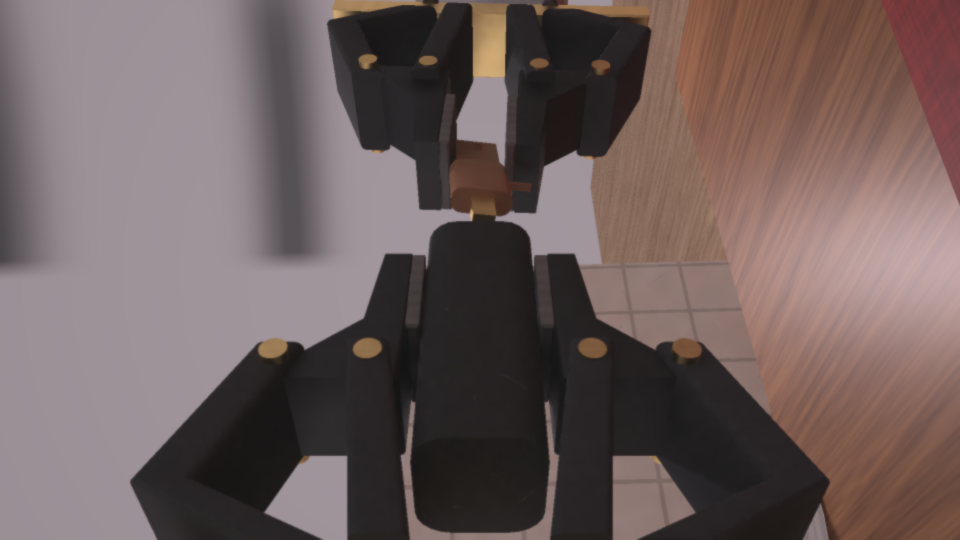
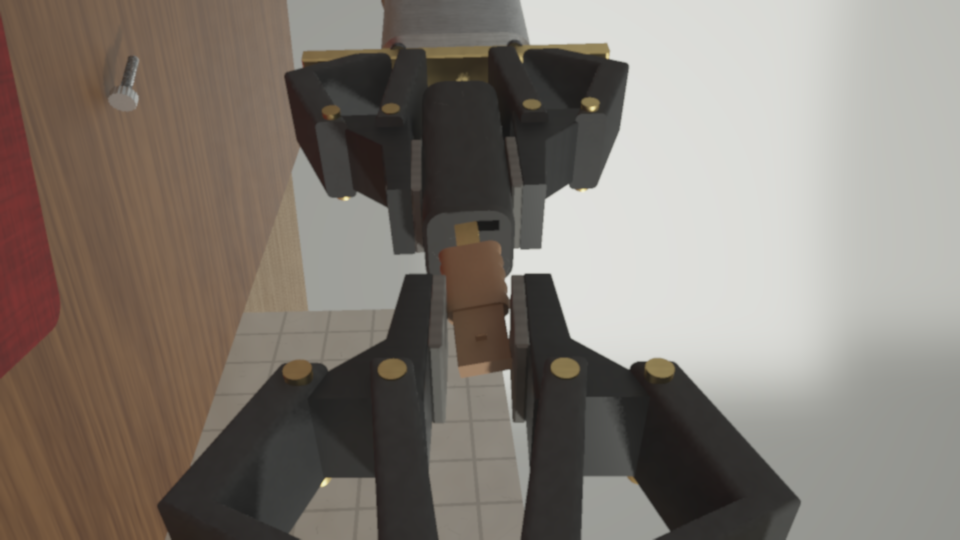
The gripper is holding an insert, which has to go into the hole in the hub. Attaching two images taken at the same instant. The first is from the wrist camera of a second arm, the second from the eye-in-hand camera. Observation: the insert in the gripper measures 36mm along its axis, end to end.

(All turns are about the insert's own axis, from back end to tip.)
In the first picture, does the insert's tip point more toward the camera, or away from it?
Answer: toward
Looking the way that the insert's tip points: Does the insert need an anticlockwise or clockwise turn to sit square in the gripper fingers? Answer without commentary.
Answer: clockwise
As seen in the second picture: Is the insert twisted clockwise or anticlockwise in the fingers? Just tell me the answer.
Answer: anticlockwise
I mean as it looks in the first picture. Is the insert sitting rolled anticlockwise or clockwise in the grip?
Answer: clockwise
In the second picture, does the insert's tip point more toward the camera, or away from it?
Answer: away
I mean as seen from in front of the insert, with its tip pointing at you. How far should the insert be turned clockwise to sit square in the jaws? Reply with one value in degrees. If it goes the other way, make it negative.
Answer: -7
